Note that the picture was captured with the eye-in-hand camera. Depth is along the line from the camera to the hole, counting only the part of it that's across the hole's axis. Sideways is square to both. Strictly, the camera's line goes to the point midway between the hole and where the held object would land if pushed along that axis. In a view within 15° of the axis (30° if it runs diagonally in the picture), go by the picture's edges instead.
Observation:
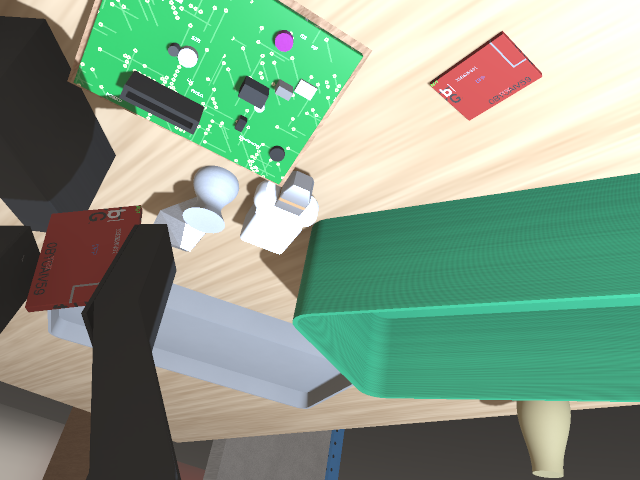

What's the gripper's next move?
Swing the gripped component's tail end 10° left and 5° towards the camera, pivoting on its leading end. Roll it 33° clockwise, as seen from its tail end. Shift the gripped component 3 mm right and 9 mm towards the camera. Then slide it straight in.
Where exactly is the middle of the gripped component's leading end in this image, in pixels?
(97, 211)
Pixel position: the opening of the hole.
(160, 110)
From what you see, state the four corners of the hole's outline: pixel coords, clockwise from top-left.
(127, 90), (193, 123), (190, 129), (125, 96)
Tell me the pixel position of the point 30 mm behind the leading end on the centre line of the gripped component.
(80, 297)
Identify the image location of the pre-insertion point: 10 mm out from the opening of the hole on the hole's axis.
(154, 122)
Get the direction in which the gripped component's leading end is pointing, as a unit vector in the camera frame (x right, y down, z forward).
[-0.14, -0.73, 0.67]
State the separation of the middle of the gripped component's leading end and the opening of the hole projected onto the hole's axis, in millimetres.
54 mm
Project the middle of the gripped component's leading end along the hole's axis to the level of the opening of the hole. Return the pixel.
(142, 126)
